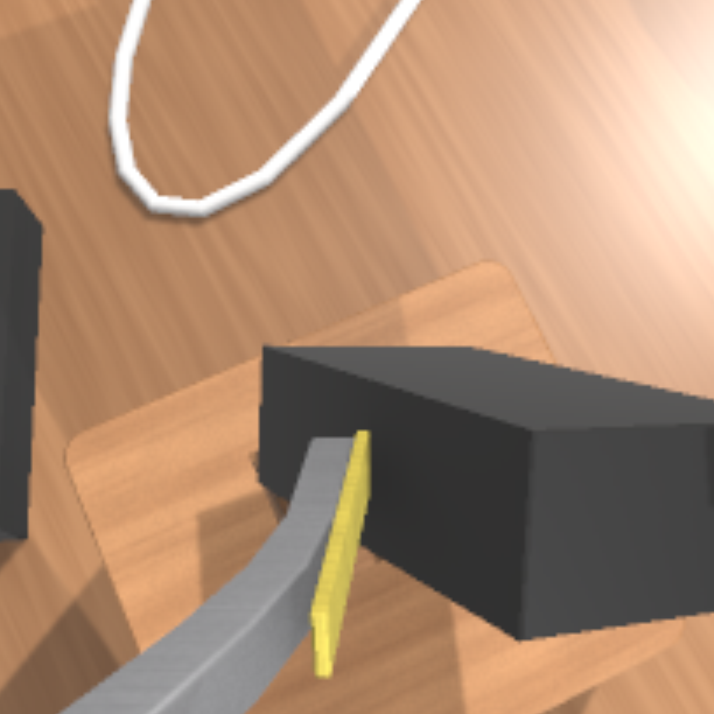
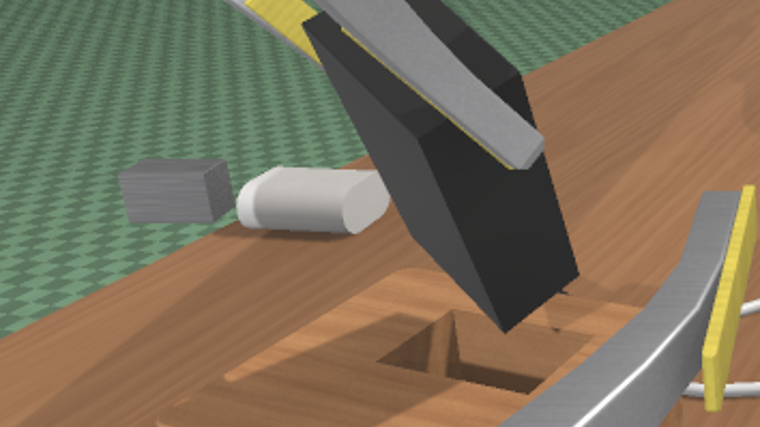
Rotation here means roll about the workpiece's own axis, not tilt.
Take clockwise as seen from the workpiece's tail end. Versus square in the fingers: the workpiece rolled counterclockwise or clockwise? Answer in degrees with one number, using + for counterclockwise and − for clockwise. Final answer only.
-4

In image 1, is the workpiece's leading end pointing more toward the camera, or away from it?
Away
